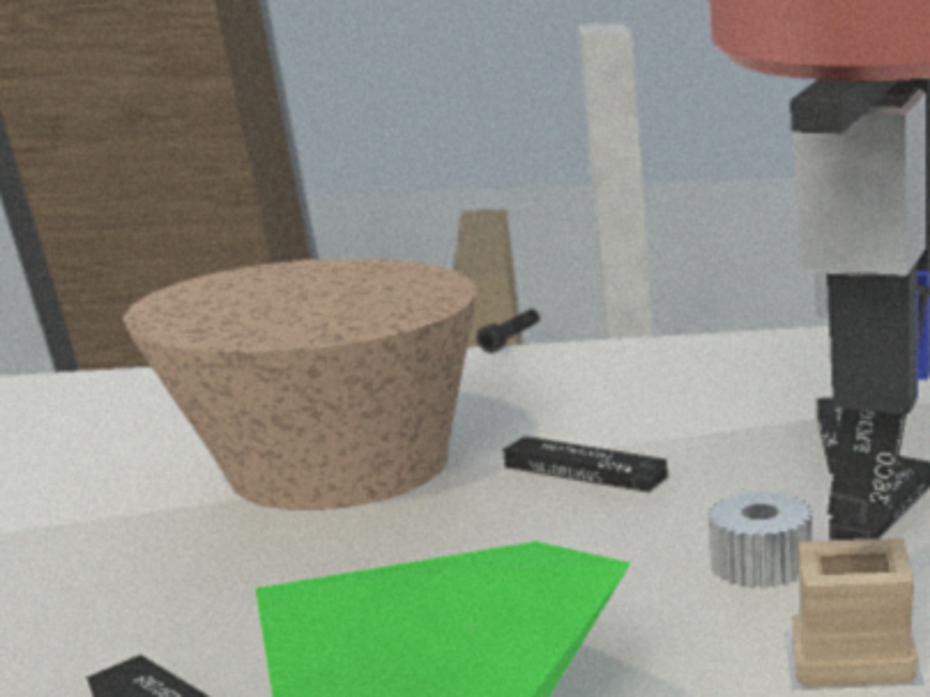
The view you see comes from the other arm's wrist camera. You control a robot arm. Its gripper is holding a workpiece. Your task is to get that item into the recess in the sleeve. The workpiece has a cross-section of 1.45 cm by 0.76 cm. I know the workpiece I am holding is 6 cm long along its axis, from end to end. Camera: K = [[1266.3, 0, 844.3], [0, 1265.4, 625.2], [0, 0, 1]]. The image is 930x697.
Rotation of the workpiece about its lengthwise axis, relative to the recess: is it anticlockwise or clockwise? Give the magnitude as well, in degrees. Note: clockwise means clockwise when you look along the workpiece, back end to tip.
Clockwise, 21°

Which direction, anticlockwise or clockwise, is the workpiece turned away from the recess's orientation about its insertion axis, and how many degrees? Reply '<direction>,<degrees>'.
clockwise,21

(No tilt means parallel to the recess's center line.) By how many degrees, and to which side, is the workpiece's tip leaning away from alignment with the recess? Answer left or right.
7 degrees, left

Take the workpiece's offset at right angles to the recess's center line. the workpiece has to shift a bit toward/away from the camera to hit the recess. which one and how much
away, 4.8 mm

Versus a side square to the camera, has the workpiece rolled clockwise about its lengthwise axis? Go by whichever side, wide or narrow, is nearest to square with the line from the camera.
Yes

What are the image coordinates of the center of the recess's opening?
(855, 560)

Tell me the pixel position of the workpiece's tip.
(857, 515)

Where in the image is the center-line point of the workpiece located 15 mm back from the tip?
(866, 462)

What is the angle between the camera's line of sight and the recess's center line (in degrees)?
59°

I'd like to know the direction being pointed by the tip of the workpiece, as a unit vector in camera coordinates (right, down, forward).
[-0.14, 0.83, 0.54]

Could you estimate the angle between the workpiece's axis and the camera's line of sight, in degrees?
62°

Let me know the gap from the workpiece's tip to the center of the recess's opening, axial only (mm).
16.2 mm

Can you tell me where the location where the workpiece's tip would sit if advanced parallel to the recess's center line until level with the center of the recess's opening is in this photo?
(856, 570)
